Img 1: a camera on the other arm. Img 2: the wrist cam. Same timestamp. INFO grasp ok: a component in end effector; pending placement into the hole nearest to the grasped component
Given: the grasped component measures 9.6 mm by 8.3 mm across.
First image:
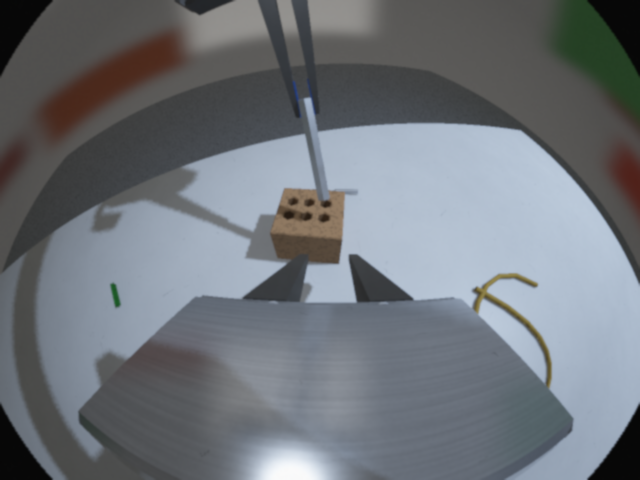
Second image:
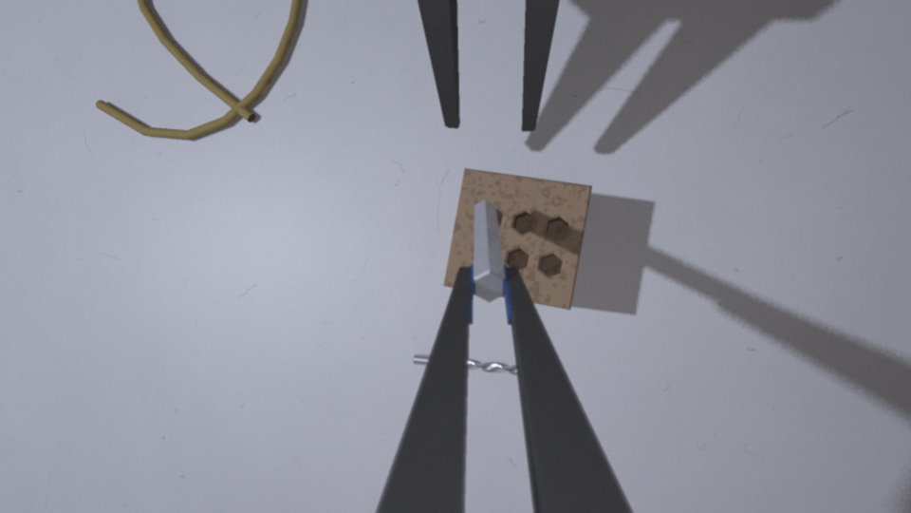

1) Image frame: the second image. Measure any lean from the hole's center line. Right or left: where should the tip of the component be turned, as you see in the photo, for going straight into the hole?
right

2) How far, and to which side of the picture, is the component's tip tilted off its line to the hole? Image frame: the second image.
8° to the left

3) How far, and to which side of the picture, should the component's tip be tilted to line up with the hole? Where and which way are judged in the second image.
8° to the right

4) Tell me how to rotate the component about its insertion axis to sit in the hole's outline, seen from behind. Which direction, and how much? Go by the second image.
Clockwise, 8 degrees

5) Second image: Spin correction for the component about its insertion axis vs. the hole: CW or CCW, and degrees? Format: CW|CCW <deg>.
CW 8

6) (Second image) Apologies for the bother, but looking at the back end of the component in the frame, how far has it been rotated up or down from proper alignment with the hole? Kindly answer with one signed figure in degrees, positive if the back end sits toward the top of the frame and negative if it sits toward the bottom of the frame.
-24°
